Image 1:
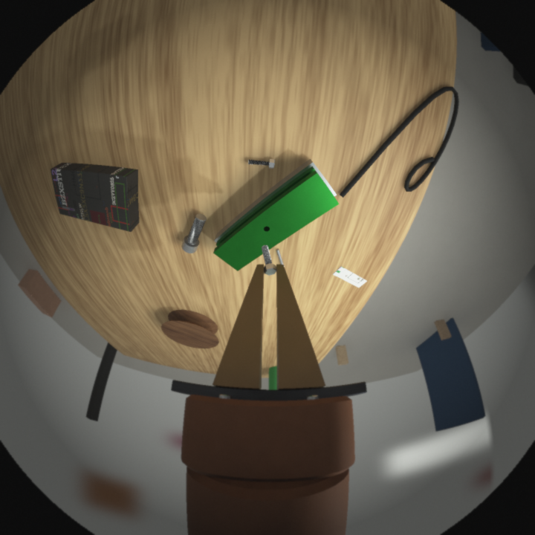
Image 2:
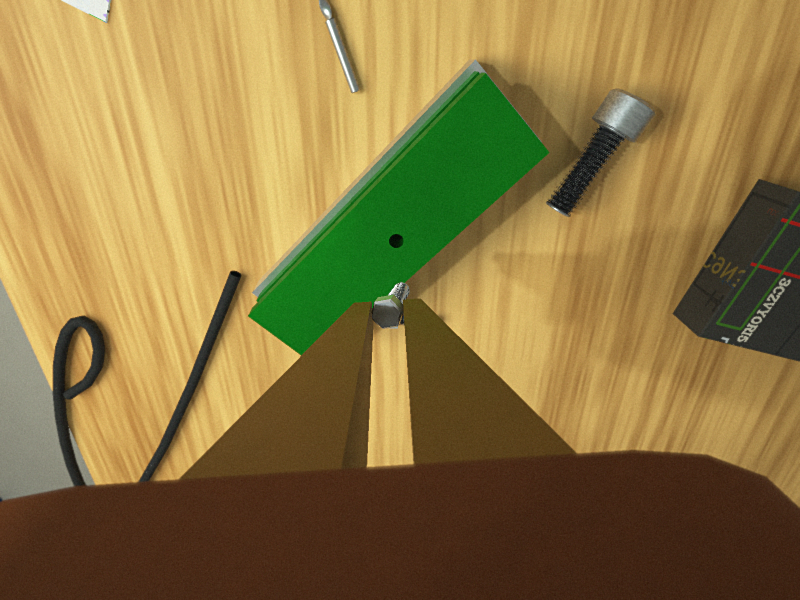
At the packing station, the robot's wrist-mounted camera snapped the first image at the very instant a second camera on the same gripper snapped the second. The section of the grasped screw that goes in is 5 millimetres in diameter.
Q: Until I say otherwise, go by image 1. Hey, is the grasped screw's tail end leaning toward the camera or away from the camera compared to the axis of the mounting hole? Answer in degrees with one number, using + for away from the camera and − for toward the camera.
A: 10
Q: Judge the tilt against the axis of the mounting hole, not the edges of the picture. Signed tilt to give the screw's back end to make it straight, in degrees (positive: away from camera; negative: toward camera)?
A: -10°
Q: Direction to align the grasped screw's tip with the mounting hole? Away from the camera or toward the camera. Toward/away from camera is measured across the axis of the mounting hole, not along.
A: away
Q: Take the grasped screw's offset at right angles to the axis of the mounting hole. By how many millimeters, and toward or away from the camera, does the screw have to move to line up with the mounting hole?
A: 4.1 mm away from the camera.
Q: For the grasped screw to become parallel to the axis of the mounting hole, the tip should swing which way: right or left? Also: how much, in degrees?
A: 12 degrees right
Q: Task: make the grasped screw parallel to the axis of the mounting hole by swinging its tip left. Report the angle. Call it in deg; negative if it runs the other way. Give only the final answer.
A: -12
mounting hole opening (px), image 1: (266, 228)
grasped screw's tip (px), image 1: (264, 247)
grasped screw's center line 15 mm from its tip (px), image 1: (268, 263)
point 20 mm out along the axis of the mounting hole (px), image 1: (266, 242)
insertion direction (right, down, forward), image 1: [0.01, -0.70, 0.72]
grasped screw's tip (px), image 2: (402, 289)
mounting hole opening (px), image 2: (396, 241)
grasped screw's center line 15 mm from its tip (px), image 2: (391, 305)
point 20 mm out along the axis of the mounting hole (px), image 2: (397, 263)
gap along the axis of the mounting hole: 31.2 mm
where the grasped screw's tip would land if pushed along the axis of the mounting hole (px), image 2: (399, 251)
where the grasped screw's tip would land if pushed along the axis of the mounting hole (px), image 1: (265, 224)
